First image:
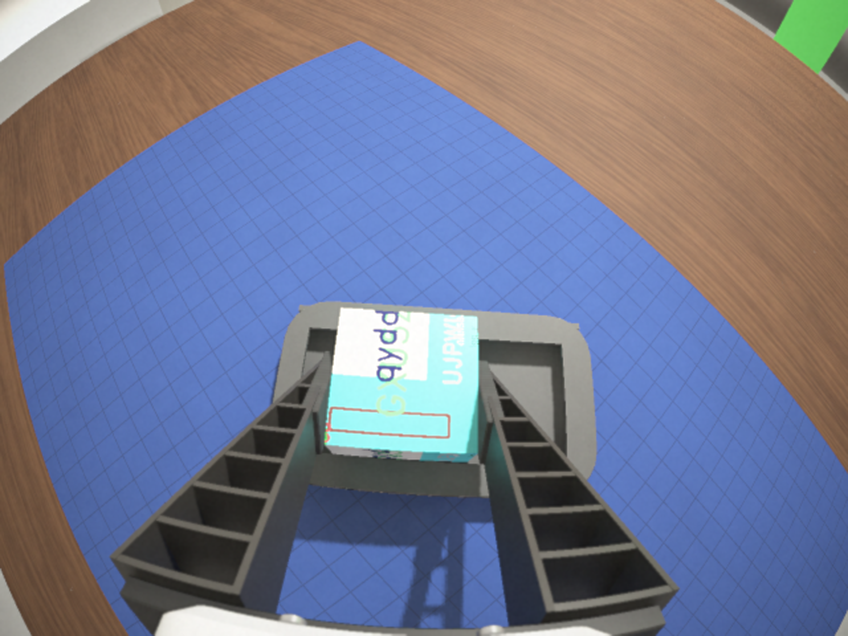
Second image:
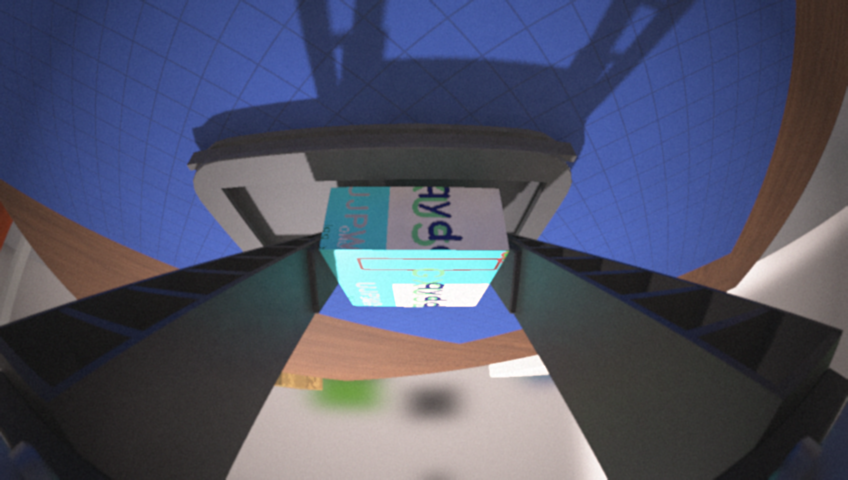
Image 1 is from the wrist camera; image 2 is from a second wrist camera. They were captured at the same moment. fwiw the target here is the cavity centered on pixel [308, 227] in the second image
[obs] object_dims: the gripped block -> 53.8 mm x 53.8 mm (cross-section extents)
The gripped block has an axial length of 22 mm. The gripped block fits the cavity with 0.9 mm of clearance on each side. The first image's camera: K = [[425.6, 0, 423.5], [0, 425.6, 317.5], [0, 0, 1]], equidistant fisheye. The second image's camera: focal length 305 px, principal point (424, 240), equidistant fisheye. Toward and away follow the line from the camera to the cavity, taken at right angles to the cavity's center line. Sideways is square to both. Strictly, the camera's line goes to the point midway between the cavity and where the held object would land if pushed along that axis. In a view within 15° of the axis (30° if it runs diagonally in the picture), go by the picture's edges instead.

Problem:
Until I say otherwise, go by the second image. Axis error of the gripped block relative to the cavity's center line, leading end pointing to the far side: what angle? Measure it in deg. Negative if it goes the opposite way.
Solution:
-2
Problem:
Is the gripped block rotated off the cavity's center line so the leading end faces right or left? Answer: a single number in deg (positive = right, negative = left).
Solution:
1
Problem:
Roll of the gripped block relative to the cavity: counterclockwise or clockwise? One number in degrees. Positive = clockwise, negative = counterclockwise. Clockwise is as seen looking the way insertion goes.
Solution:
-1
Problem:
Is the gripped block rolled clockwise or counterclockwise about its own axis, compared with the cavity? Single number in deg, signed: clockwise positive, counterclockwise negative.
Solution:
-1
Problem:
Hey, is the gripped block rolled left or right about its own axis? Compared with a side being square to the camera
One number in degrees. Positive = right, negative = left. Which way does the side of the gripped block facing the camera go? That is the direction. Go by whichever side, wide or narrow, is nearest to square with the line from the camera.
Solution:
0
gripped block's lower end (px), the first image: (403, 395)
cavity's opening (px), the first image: (504, 400)
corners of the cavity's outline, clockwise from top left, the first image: (442, 336), (561, 343), (567, 464), (436, 462)
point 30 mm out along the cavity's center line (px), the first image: (521, 379)
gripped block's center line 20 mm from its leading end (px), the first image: (405, 379)
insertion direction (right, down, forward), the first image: [-0.03, 0.43, 0.90]
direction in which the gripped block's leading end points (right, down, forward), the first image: [-0.07, 0.45, 0.89]
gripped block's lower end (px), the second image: (414, 230)
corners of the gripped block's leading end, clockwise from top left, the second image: (330, 187), (498, 188), (471, 260), (357, 259)
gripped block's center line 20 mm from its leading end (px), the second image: (414, 278)
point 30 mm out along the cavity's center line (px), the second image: (298, 298)
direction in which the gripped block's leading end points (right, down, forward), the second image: [-0.01, -0.88, 0.48]
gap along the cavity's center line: 2.6 mm
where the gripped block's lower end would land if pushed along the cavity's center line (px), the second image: (414, 225)
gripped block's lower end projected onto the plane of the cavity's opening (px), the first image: (404, 396)
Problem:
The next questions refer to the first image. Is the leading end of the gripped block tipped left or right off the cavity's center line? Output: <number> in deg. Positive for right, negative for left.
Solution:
-1
